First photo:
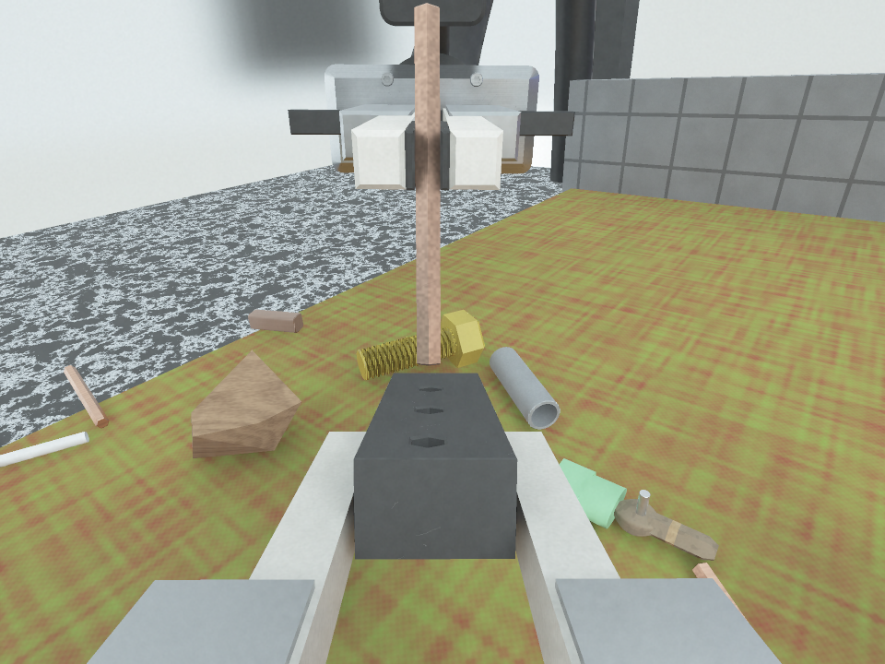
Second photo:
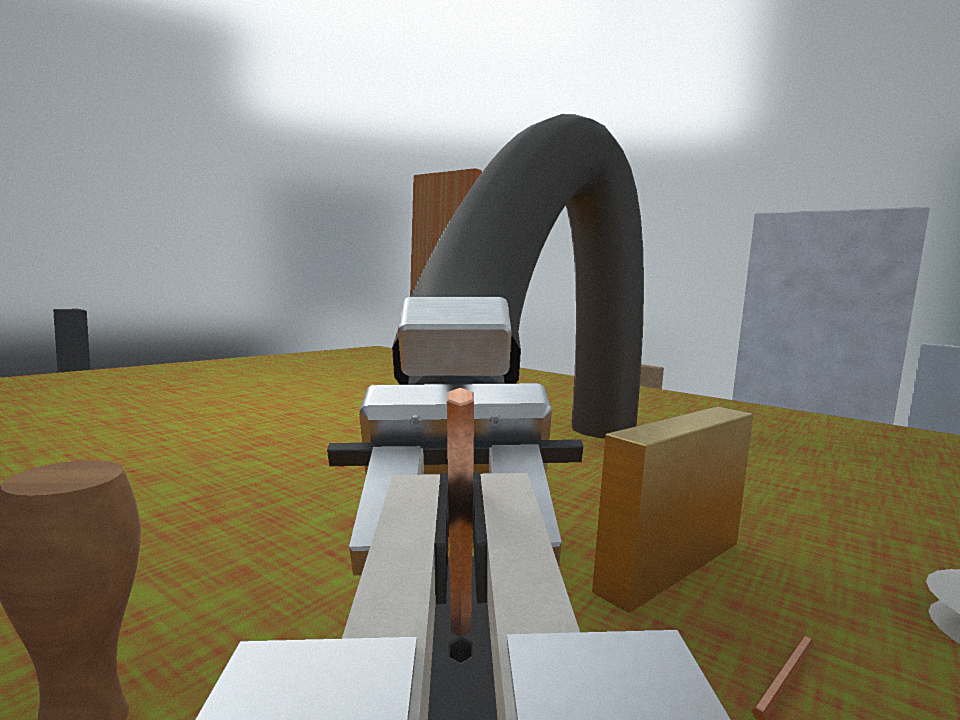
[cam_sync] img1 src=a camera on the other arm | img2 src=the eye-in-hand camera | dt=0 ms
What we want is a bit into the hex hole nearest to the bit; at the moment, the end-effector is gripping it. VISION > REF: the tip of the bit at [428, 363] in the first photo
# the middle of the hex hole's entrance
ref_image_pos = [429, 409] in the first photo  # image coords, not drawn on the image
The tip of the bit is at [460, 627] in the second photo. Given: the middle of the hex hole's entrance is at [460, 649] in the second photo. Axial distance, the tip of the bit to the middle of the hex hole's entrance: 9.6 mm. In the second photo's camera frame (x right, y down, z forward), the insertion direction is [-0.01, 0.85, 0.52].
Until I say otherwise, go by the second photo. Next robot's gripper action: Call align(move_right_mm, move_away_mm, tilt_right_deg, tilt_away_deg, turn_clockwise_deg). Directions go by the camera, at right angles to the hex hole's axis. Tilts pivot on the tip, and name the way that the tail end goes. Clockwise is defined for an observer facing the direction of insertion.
align(-0.2, 0.2, 0, 0, 0)
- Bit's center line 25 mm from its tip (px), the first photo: [428, 240]
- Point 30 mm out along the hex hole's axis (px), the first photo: [429, 263]
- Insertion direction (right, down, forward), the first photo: [0.00, 0.99, 0.11]
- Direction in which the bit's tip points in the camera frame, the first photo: [0.00, 0.99, 0.11]
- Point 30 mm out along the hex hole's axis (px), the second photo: [459, 571]
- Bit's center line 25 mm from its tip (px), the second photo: [460, 558]
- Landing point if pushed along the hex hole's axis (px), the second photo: [461, 650]
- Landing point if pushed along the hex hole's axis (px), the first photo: [428, 409]

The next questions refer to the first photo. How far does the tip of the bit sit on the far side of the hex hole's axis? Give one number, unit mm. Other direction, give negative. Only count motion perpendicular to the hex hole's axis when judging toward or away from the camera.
0.2
